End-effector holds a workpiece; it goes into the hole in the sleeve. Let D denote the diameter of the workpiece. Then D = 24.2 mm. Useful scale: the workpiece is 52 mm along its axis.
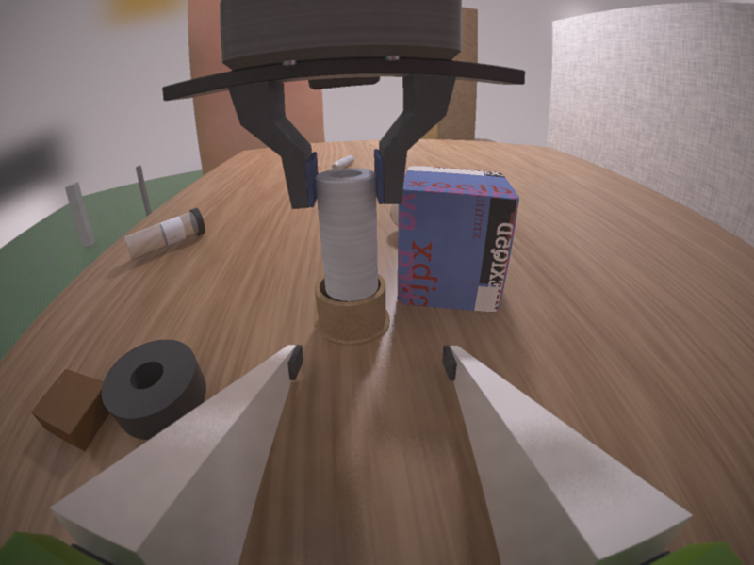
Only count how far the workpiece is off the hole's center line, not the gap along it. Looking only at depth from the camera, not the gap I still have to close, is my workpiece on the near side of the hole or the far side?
It's on the near side.
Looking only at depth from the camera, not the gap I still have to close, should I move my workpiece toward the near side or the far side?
Toward the far side.
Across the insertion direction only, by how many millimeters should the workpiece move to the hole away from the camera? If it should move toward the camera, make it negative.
+2.0 mm
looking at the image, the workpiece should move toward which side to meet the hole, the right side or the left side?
the left side
